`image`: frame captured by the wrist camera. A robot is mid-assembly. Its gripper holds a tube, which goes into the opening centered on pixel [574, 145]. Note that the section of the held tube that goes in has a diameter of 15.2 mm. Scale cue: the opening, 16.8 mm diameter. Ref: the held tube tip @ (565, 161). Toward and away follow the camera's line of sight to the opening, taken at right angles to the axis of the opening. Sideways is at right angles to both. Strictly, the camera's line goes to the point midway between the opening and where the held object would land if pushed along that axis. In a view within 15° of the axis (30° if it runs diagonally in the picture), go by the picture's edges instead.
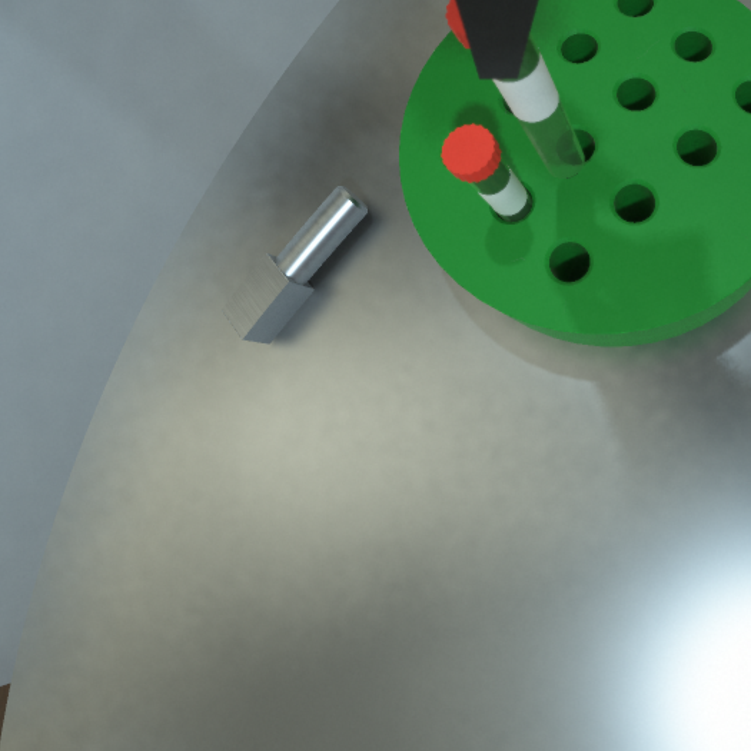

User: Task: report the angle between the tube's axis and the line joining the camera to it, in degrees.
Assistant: 26 degrees

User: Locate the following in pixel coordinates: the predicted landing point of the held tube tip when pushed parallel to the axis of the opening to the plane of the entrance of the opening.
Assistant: (574, 179)

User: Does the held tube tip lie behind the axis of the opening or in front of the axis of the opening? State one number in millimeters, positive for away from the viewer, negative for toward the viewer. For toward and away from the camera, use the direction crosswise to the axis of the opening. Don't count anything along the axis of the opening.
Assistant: -14.7

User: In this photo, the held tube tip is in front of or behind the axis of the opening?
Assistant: in front

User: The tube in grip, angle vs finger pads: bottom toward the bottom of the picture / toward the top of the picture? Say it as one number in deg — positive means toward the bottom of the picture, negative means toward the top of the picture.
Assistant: 3

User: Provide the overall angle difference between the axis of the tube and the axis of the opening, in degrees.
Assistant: 0 degrees
